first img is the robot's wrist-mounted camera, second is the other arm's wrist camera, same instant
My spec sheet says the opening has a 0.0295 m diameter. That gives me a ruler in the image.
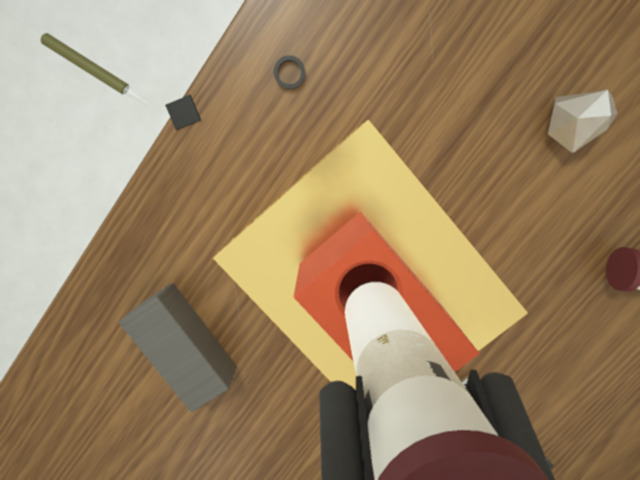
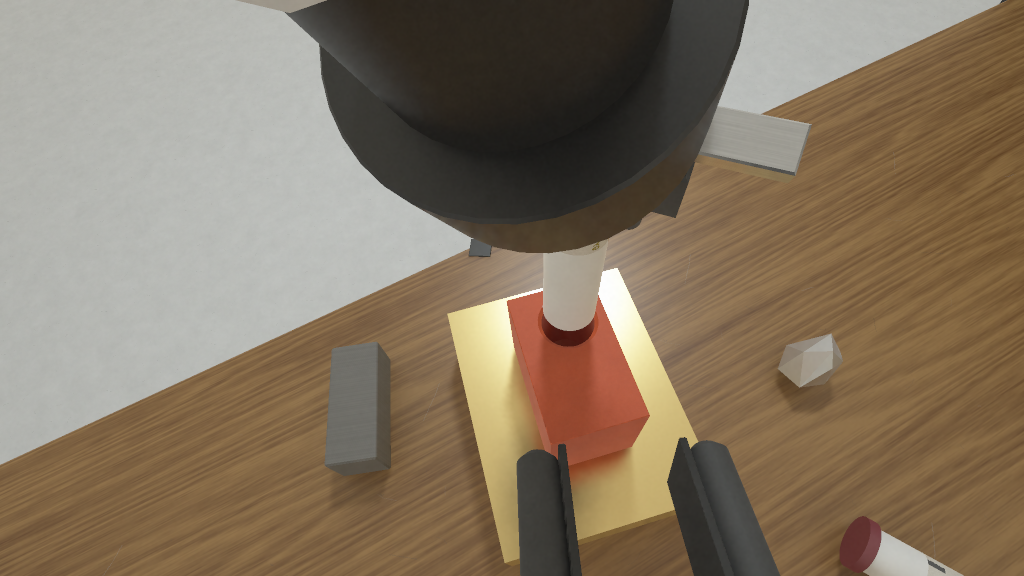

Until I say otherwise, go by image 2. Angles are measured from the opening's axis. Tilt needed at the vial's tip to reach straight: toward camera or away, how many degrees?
Away, 4°
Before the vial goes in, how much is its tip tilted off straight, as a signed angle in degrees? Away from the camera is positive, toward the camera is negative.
-4°
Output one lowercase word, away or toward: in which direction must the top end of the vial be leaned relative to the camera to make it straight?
toward
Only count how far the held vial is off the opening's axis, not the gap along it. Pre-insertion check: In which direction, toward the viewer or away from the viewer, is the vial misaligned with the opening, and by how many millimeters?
Toward the viewer, 2.4 mm
